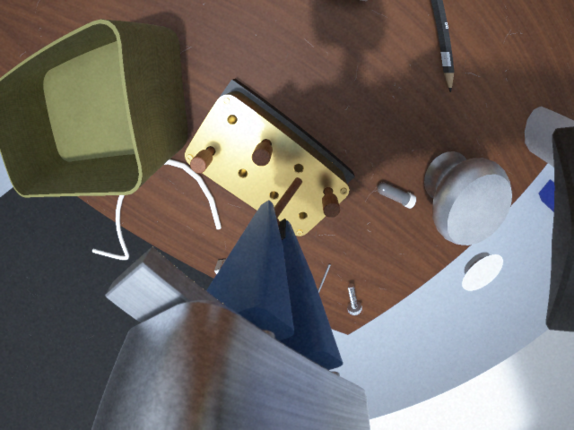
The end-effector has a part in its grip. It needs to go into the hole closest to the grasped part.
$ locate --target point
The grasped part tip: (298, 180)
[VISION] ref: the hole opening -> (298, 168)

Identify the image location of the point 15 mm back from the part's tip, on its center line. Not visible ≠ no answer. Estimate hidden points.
(287, 196)
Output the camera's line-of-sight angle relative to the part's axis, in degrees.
51
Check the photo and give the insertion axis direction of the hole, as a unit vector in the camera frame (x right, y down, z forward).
[0.04, -0.56, 0.83]
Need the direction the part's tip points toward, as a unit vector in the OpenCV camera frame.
[0.48, -0.71, 0.51]
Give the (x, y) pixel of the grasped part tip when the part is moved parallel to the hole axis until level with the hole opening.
(298, 167)
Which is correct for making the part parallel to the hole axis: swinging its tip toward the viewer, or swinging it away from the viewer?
away
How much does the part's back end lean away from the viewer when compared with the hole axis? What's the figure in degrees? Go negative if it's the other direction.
20
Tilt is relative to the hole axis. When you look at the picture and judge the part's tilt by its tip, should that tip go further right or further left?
The tip should go further left.
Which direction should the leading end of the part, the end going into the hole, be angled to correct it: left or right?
left
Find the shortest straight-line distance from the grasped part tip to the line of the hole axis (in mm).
0.9
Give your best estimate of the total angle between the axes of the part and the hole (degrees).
33
